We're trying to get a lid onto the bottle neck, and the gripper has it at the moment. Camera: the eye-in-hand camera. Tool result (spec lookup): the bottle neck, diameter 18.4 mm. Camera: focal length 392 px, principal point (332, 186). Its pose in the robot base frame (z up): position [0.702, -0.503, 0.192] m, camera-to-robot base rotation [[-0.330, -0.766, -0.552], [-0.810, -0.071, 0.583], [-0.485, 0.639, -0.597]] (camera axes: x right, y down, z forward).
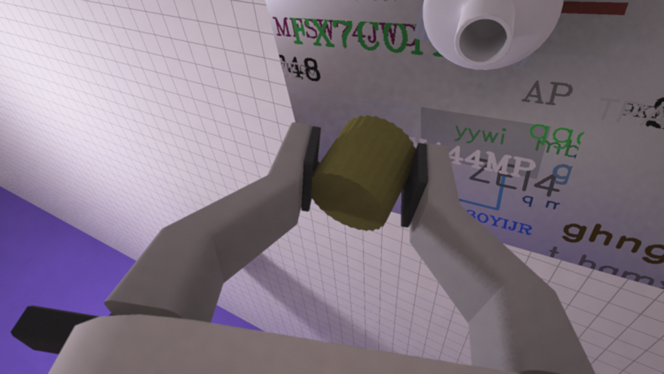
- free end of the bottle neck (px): (482, 41)
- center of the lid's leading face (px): (378, 146)
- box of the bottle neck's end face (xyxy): [454, 13, 512, 66]
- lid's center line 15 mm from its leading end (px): (357, 183)
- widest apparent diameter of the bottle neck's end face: 59 px
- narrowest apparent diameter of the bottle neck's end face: 51 px
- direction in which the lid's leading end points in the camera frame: [0.46, -0.73, 0.50]
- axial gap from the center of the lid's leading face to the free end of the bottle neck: 47.0 mm
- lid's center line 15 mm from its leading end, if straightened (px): (364, 181)
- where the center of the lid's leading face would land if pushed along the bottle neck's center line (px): (410, 66)
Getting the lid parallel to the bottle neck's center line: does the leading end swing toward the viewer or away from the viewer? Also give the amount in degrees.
7 deg away
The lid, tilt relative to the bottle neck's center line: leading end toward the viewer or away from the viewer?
toward
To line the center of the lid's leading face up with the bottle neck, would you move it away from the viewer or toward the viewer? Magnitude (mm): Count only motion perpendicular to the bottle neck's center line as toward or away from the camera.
15.1 mm toward
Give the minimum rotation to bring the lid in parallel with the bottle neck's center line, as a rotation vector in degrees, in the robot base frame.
[10, 3, 1]
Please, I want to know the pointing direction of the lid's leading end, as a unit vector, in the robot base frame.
[0.13, -0.02, -0.99]
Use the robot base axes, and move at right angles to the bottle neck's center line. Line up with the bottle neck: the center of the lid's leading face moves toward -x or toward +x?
+x
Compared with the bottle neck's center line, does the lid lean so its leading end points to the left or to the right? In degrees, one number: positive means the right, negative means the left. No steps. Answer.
8
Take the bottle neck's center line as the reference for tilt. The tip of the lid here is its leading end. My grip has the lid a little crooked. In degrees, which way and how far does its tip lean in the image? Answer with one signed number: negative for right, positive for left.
-8°
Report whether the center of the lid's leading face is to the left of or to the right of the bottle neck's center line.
left
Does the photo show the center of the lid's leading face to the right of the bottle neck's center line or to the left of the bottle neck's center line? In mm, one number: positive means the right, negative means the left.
-21.3
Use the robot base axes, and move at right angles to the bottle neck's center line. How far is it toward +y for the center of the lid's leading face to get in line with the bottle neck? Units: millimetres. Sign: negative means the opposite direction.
-25.5
